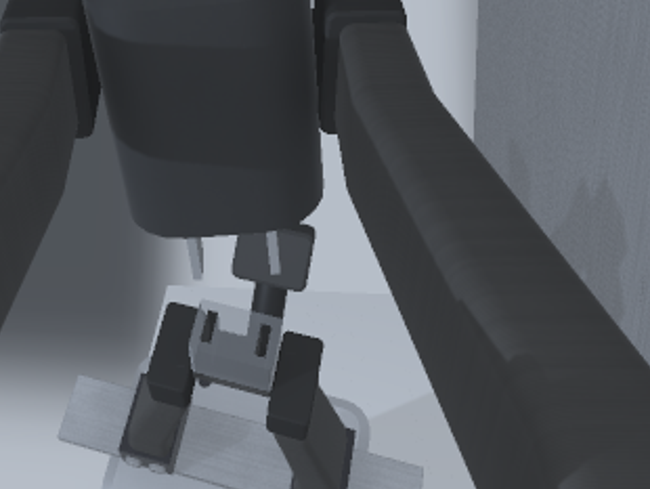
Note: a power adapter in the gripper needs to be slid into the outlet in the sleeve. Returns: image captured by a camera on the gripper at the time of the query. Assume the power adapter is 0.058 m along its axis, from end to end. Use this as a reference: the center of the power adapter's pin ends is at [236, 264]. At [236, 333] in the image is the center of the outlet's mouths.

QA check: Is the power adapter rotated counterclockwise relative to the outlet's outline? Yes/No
Yes
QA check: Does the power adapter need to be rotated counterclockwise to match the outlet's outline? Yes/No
No
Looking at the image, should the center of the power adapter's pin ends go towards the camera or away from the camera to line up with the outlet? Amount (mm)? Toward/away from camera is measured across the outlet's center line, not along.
Away, 8.7 mm
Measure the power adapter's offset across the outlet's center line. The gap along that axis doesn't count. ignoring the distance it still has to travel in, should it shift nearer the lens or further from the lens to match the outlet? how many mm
further from the lens, 8.7 mm
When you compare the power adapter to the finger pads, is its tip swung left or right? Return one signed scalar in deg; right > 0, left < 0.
5
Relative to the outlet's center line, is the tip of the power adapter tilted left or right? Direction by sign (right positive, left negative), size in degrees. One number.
5
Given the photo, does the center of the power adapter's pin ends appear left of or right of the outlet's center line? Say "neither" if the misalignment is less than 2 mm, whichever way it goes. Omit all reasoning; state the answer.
neither
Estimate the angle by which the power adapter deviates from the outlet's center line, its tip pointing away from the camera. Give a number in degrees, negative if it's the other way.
-22
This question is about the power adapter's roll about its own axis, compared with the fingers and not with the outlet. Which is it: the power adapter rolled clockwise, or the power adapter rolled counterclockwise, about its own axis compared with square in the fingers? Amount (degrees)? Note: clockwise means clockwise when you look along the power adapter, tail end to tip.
0 degrees
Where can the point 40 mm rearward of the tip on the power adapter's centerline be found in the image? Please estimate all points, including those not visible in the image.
[208, 63]
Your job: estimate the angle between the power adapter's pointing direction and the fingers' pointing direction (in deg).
94 degrees
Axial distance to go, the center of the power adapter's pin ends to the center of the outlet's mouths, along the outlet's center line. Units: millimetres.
61.5 mm
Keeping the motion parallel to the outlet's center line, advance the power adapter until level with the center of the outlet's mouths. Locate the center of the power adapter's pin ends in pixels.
[238, 372]
